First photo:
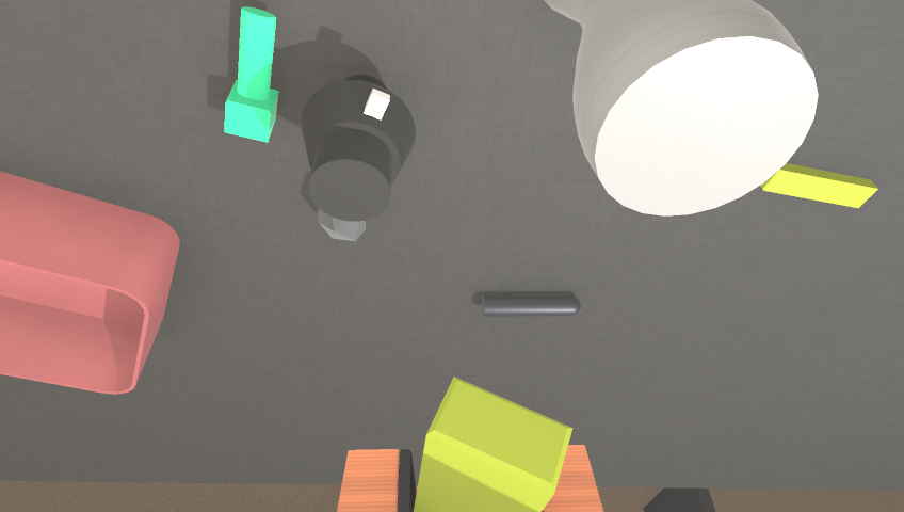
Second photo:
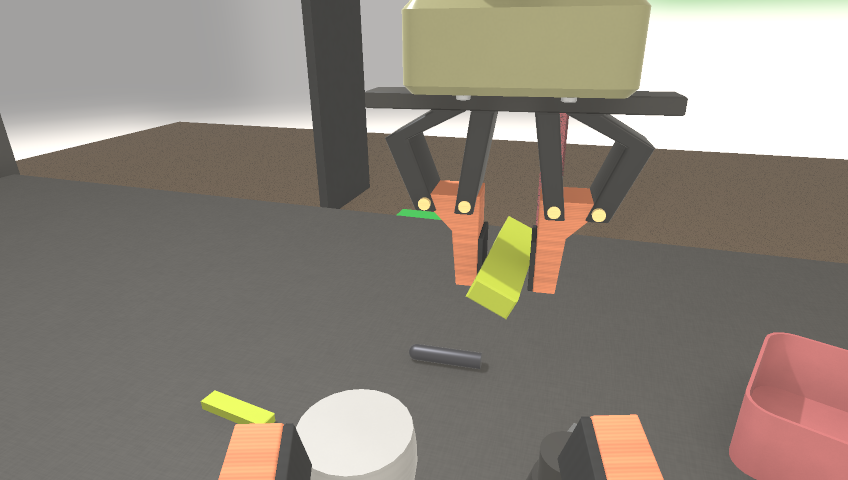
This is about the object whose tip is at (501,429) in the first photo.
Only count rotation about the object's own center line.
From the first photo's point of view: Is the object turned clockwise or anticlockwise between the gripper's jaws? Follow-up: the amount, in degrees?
clockwise, 25°
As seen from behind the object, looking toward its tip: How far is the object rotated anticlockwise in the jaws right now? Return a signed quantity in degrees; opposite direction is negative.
25
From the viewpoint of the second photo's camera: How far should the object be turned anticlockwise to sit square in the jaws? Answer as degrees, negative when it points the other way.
25
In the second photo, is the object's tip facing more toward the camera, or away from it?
toward
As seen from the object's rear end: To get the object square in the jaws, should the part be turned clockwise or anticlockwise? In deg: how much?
clockwise, 25°
